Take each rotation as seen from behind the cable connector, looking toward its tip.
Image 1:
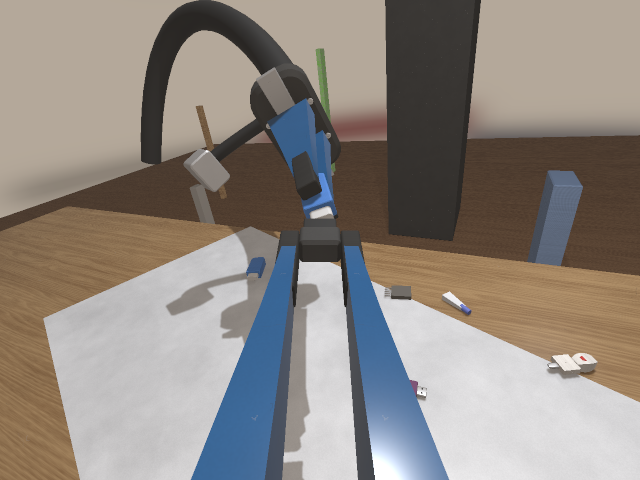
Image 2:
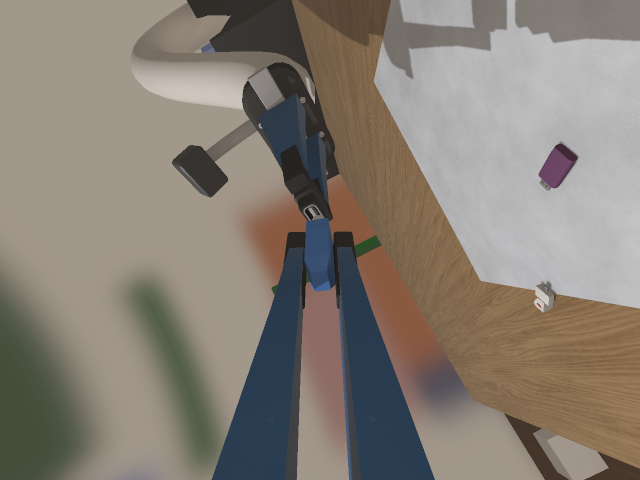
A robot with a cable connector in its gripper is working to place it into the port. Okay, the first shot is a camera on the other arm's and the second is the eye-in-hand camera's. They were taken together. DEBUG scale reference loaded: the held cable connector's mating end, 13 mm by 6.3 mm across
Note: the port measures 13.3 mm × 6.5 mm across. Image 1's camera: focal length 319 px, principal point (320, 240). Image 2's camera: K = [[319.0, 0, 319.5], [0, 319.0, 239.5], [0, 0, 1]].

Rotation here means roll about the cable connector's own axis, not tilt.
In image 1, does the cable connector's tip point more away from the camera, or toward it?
toward
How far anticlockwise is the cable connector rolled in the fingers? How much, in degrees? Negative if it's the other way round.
10
